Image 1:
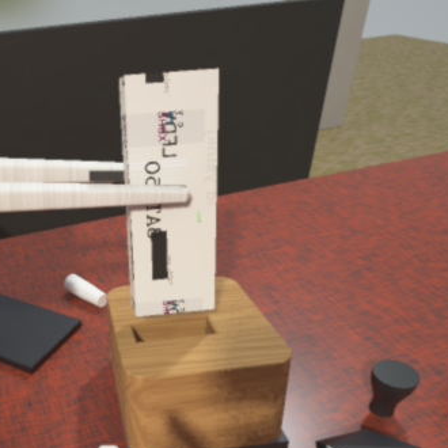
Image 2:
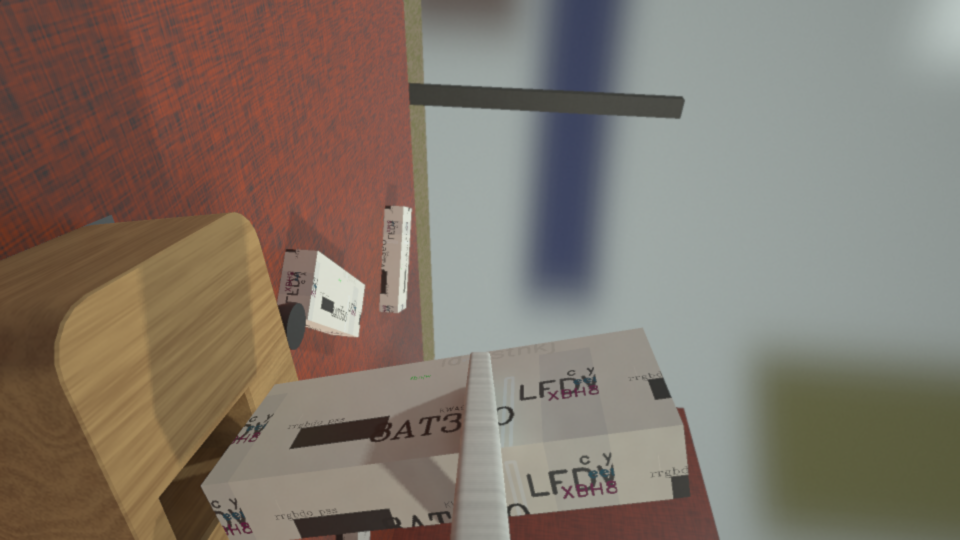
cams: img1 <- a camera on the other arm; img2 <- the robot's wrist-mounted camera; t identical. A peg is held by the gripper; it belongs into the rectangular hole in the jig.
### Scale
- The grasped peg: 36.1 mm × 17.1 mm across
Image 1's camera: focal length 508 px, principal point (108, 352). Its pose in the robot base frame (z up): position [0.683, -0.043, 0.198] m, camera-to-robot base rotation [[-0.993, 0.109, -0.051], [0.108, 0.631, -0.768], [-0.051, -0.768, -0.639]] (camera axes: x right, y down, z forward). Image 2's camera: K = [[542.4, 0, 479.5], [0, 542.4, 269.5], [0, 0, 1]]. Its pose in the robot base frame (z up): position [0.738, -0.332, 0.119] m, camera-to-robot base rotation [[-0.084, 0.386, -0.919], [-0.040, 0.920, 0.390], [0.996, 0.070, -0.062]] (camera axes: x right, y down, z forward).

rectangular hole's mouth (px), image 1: (172, 327)
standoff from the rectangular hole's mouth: 10 mm
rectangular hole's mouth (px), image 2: (222, 467)
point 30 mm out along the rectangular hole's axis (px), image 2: (338, 464)
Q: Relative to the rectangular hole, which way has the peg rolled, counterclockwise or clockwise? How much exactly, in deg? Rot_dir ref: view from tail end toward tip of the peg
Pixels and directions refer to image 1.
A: 0 degrees
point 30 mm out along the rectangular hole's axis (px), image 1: (172, 268)
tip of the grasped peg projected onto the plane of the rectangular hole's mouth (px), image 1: (171, 324)
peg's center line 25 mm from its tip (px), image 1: (170, 254)
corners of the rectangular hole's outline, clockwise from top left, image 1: (131, 323), (206, 315), (216, 332), (136, 341)
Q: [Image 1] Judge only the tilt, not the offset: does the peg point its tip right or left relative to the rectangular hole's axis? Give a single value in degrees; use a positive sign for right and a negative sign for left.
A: 1
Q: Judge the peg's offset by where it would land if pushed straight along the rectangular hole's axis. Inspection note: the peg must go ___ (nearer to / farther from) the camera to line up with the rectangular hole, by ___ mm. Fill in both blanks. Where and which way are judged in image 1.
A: Nearer to, 3 mm
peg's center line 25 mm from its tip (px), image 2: (352, 444)
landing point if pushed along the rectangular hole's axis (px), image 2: (218, 458)
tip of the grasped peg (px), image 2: (255, 456)
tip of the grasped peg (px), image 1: (171, 306)
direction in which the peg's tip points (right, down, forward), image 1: [0.07, 0.91, 0.42]
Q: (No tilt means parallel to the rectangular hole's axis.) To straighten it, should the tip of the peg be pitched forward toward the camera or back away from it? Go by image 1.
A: The tip should be pitched back away from the camera.
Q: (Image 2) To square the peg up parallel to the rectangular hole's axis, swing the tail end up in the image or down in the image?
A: down
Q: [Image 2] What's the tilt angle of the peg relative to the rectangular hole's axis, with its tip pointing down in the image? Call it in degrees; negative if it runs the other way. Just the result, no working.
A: 5
